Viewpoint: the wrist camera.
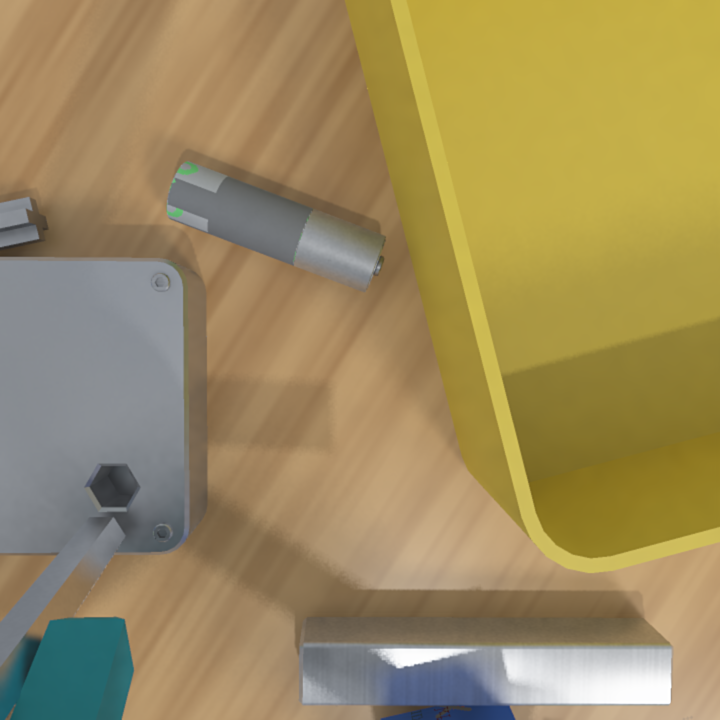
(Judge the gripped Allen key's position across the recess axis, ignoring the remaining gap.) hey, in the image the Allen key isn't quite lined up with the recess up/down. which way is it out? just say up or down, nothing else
down

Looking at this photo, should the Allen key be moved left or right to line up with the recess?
It should be moved right.

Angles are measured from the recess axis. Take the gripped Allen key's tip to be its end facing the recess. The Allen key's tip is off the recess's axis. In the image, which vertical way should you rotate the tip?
Down

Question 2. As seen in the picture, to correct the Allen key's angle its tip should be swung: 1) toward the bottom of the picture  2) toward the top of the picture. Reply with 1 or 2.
1

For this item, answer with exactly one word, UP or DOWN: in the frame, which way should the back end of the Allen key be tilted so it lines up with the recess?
UP

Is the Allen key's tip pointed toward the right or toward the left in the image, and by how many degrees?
Toward the left, 4°

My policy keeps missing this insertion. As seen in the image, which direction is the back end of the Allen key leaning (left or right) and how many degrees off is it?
Right, 4 degrees
